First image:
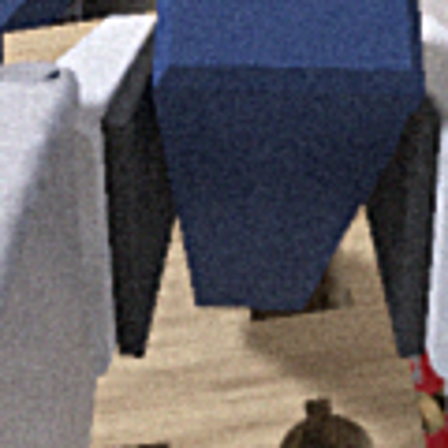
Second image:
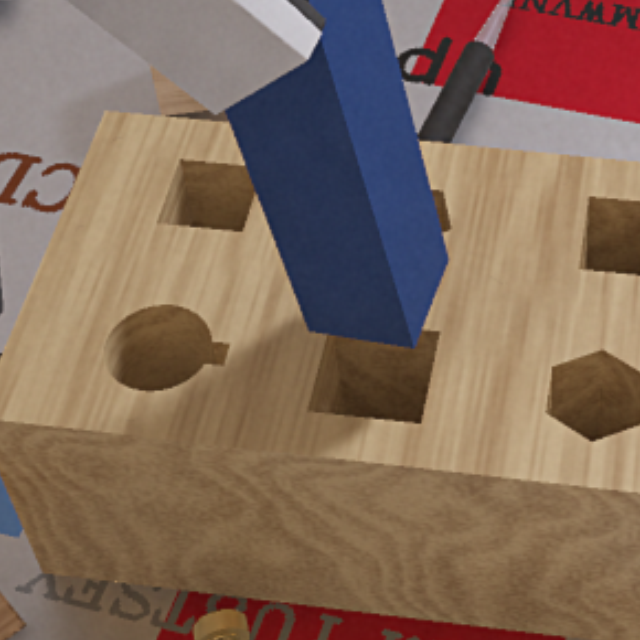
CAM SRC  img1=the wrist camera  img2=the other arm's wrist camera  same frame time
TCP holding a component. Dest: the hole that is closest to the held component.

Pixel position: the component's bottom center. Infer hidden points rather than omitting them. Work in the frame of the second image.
(381, 299)
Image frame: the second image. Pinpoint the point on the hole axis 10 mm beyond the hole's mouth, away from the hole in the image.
(370, 333)
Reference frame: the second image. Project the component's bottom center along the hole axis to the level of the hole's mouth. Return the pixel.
(384, 331)
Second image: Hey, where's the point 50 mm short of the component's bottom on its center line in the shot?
(312, 84)
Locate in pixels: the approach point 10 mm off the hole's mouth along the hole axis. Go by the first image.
(295, 248)
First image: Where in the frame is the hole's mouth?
(294, 265)
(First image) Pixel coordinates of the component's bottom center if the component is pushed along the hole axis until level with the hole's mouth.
(250, 272)
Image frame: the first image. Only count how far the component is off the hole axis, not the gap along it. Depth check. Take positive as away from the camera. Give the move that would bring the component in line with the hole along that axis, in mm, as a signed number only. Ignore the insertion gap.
+1
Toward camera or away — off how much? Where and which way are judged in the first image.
1 mm toward the camera.
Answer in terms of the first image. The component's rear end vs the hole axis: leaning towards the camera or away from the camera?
towards
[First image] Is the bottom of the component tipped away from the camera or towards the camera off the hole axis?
away
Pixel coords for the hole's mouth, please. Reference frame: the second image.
(375, 370)
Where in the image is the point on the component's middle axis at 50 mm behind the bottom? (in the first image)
(260, 180)
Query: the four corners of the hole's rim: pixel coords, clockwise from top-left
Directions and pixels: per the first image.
(236, 225), (335, 211), (353, 306), (251, 322)
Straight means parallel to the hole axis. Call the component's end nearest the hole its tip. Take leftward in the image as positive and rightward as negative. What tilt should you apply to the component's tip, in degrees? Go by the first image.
-3°
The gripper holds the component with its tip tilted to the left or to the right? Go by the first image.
The tip is tilted to the left.
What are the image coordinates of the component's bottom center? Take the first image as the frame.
(249, 257)
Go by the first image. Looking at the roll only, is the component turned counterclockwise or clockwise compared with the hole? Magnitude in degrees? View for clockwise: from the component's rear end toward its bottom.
clockwise, 8 degrees
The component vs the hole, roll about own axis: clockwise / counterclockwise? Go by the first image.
clockwise
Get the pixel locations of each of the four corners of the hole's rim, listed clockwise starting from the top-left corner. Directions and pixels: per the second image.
(331, 320), (440, 331), (421, 423), (307, 411)
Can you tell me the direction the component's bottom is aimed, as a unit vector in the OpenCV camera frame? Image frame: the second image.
[0.13, 0.65, 0.75]
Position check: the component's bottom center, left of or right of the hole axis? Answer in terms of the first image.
left
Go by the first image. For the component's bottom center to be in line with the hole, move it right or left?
right
